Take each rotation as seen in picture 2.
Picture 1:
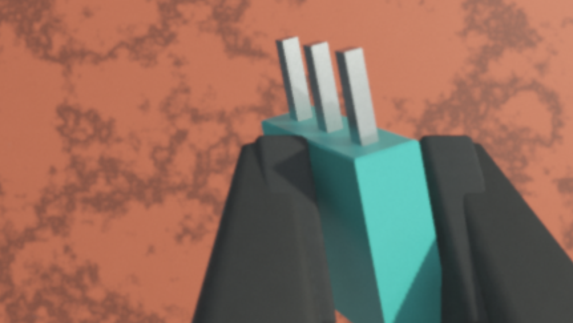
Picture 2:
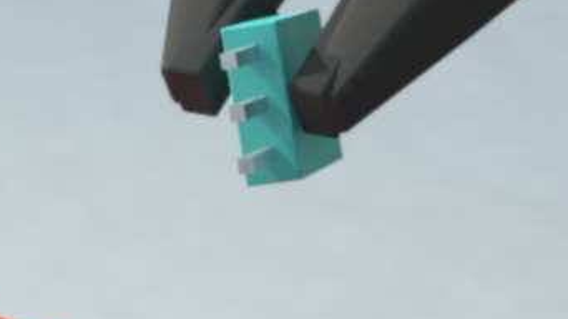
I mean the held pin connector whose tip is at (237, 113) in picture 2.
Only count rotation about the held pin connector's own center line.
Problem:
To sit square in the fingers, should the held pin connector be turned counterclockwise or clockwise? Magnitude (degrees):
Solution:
clockwise, 15.4°
